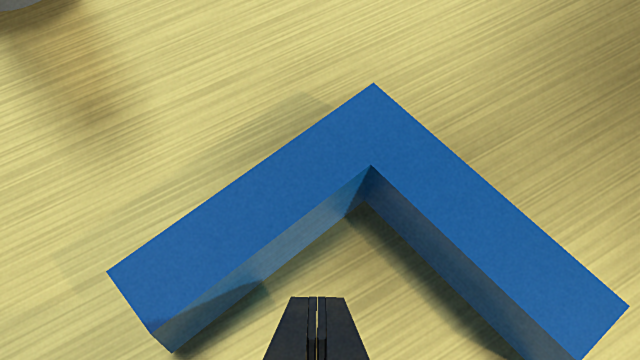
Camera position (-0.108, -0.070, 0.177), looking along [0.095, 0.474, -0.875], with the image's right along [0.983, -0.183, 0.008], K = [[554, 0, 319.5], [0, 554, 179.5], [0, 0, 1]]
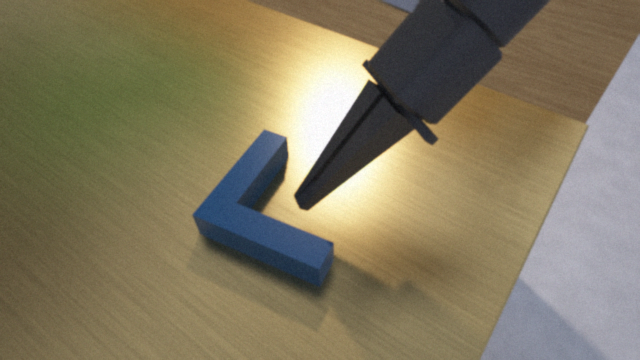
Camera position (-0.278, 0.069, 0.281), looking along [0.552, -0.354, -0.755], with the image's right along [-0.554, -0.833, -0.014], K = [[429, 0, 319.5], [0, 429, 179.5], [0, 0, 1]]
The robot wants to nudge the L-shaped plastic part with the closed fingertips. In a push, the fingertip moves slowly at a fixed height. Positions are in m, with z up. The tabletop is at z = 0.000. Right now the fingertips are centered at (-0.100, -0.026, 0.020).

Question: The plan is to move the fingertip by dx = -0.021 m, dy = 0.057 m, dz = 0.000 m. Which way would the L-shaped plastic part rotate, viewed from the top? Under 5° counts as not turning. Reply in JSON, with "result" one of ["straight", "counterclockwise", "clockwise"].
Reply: {"result": "clockwise"}

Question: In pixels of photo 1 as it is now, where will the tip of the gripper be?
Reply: (224, 151)

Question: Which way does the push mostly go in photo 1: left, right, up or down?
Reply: up

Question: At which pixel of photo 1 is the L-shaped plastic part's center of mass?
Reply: (364, 225)

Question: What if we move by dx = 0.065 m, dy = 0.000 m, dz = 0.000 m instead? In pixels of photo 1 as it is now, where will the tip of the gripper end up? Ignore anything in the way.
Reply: (532, 269)

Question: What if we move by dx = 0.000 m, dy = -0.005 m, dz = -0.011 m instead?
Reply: (320, 335)
